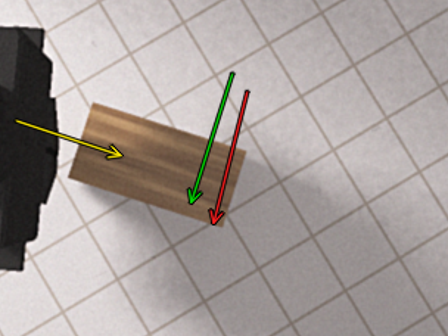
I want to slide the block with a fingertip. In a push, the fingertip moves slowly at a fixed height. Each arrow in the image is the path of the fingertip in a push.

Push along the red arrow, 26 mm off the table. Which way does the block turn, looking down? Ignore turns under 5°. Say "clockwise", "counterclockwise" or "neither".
clockwise
